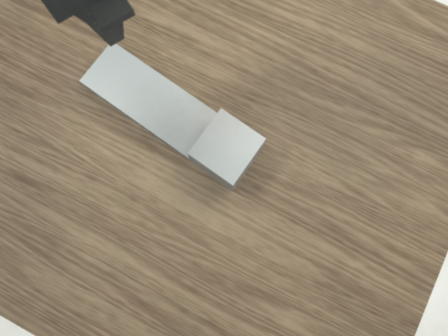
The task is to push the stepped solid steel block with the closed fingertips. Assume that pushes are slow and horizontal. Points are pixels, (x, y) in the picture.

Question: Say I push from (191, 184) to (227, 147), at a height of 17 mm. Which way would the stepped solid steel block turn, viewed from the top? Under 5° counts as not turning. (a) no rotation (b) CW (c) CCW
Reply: c
